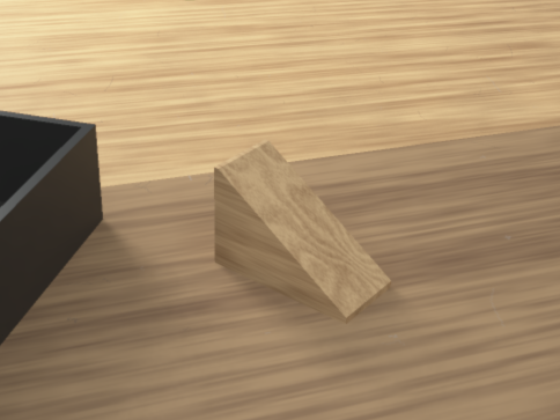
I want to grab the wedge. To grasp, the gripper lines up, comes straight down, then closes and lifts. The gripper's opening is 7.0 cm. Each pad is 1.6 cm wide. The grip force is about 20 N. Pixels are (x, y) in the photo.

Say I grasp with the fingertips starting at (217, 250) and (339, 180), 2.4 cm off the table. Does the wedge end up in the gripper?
Yes
